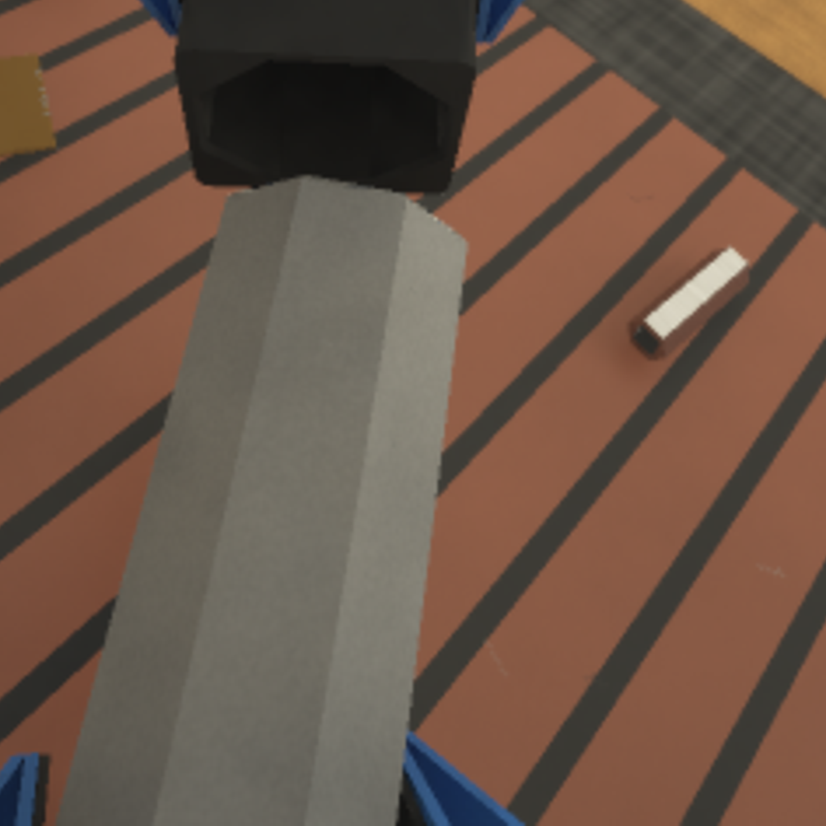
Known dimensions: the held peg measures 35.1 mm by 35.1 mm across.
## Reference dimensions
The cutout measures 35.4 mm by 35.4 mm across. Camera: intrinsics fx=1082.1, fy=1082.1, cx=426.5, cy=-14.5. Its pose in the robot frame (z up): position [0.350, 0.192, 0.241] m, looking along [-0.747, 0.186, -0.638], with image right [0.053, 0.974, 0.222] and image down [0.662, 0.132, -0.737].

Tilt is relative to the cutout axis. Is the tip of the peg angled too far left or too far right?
Too far right
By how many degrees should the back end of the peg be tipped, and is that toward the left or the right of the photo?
8°, toward the right.
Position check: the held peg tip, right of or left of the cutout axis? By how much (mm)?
3.8 mm right
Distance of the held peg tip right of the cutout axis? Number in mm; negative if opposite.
+3.8
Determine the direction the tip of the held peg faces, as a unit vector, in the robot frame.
[-0.96, 0.14, 0.23]
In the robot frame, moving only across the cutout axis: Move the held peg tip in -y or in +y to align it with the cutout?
-y
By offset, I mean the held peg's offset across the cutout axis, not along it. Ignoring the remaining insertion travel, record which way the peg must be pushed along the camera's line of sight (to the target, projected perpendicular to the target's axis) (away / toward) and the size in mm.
Toward, 9.6 mm
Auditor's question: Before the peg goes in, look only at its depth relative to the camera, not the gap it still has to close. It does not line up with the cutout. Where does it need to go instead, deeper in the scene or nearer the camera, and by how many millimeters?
Nearer the camera, 9.6 mm
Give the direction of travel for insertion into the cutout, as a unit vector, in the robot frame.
[-0.98, 0.00, 0.21]
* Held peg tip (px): [344, 231]
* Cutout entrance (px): [324, 130]
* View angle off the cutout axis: 61°
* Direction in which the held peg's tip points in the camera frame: [0.14, -0.79, 0.60]
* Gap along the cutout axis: 11.7 mm
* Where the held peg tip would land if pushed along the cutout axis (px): [348, 160]
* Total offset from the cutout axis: 10.3 mm
